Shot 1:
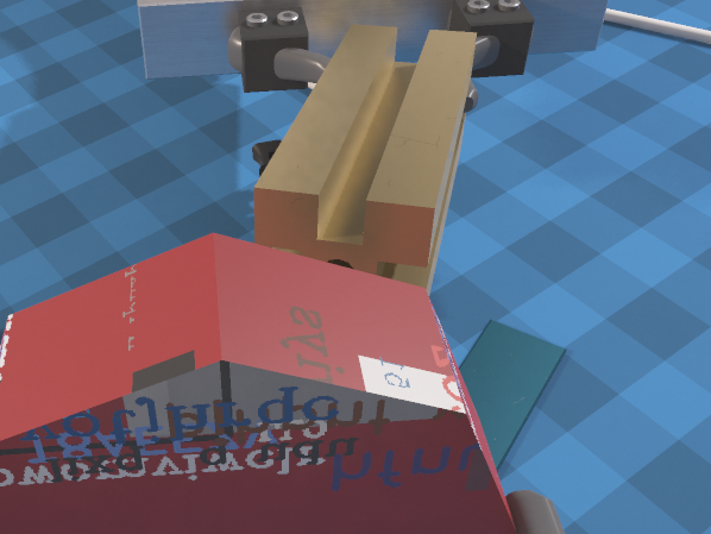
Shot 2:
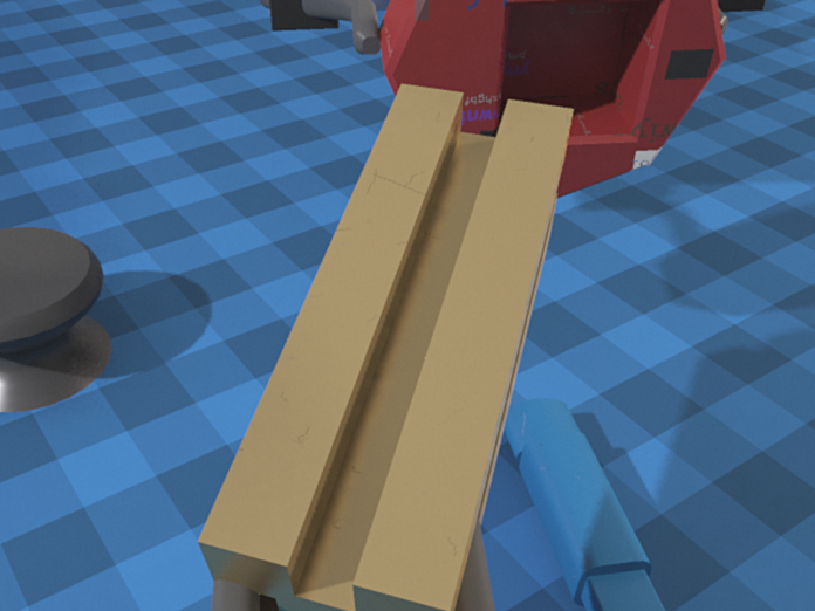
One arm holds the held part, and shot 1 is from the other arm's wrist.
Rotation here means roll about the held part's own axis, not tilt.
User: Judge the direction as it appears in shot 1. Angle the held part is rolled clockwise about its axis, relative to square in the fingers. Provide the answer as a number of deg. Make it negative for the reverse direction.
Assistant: 1
